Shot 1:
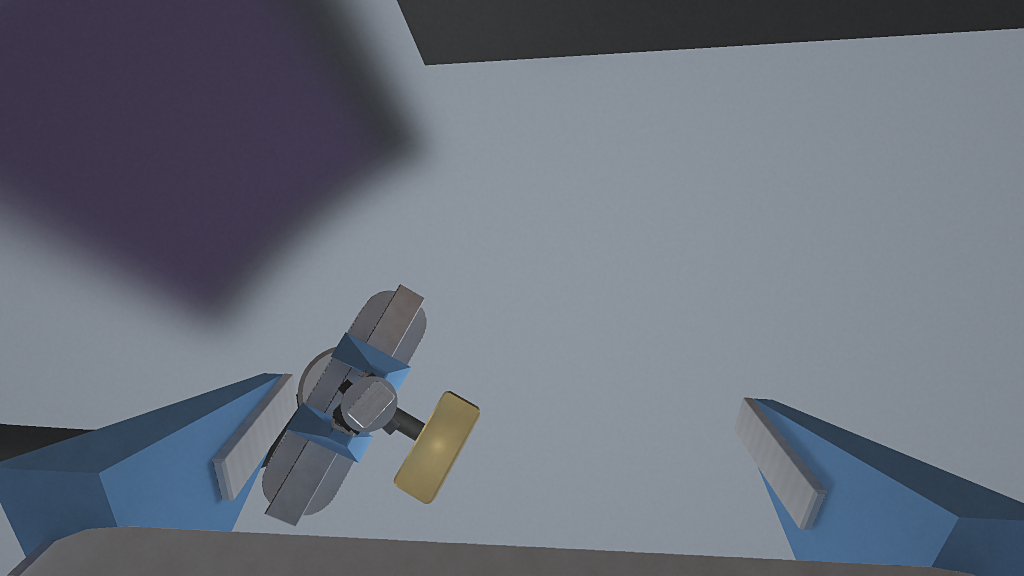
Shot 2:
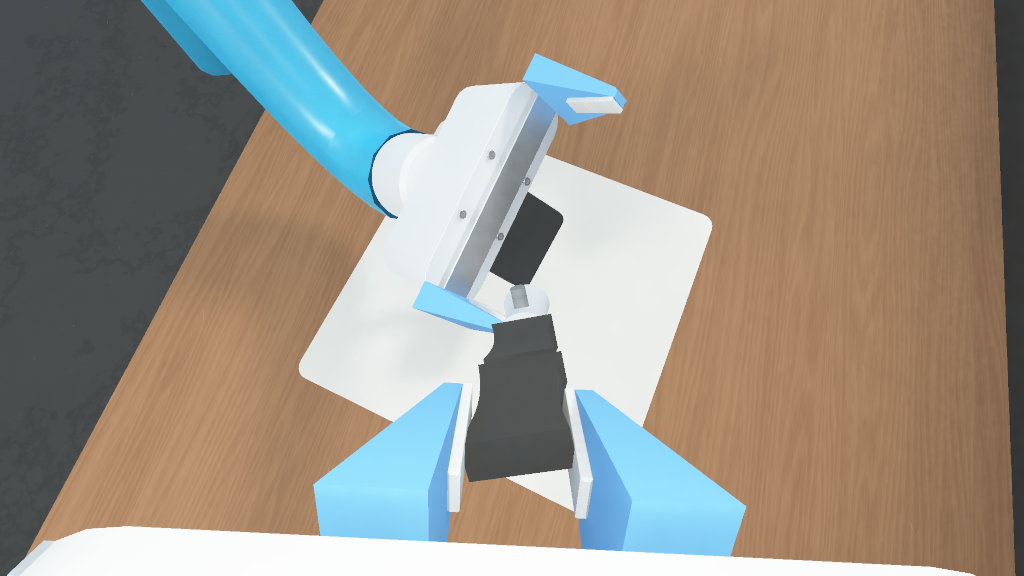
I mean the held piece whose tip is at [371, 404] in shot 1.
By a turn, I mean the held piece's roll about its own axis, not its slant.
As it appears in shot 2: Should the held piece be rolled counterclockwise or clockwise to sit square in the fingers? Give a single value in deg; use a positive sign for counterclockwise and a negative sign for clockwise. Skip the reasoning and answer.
-15.3
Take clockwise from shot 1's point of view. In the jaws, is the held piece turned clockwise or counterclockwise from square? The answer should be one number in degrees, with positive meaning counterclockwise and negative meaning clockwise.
-15.3
